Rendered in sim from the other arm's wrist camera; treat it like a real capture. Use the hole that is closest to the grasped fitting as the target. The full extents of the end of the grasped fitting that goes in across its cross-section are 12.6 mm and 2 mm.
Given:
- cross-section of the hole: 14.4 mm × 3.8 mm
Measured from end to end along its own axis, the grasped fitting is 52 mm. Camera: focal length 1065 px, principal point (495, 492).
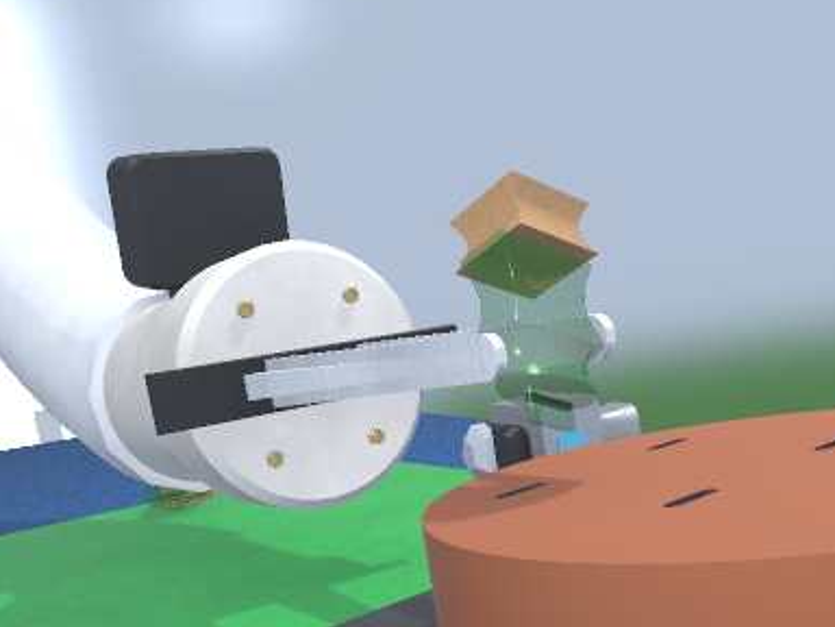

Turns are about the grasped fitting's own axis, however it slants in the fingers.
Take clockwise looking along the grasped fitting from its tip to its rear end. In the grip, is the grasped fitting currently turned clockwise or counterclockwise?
clockwise
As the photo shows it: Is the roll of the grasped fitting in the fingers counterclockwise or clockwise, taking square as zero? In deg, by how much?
13° clockwise
